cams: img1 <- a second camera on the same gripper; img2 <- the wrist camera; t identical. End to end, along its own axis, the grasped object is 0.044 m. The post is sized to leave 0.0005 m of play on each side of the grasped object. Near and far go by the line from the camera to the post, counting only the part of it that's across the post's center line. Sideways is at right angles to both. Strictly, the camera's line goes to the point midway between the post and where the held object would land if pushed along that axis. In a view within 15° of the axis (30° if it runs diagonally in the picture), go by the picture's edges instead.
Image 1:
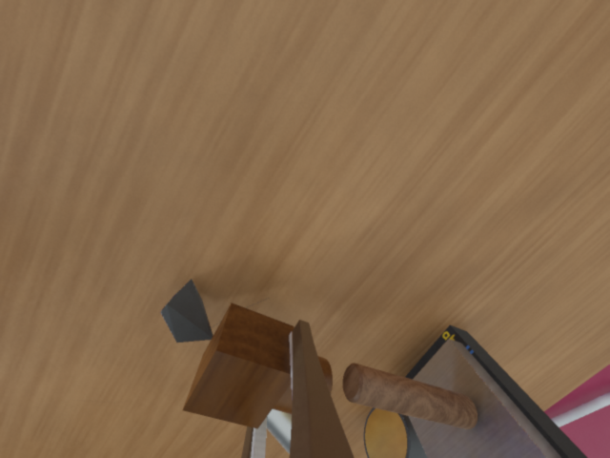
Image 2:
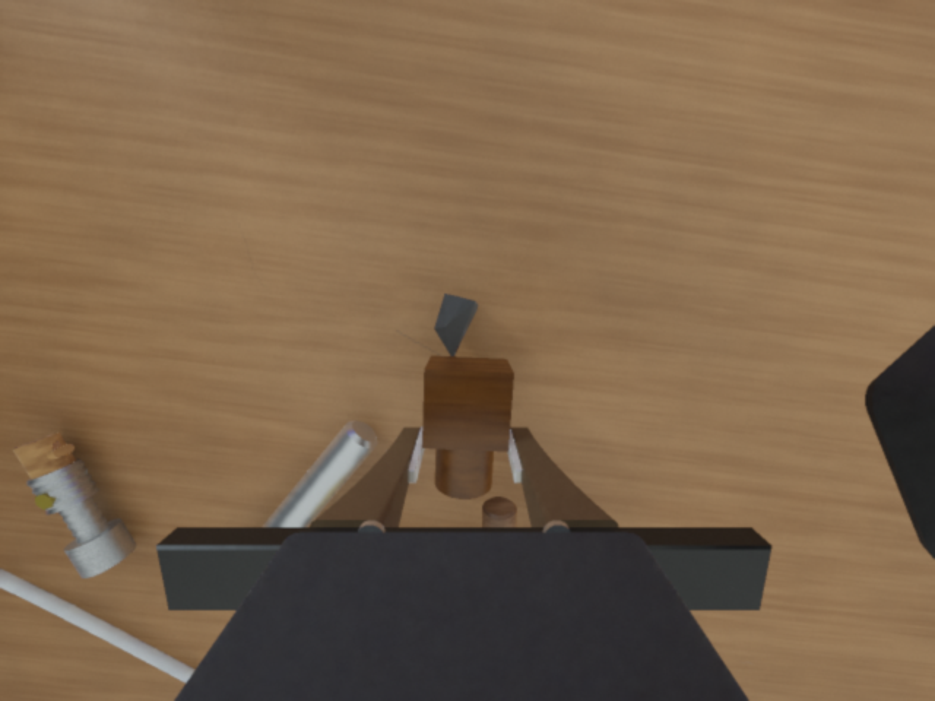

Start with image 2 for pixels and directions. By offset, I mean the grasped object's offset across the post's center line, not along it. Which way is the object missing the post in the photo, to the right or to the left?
It's missing it to the left.

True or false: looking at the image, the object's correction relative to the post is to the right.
True

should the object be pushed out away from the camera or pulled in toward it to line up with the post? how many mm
pulled in toward the camera, 4.5 mm

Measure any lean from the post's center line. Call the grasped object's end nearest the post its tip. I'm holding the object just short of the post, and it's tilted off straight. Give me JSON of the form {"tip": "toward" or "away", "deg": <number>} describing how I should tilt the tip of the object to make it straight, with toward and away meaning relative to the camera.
{"tip": "away", "deg": 2}

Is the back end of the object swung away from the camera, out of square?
Yes

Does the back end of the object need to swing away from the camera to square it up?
No

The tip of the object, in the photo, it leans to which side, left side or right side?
left

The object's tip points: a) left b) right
a

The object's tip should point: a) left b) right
b
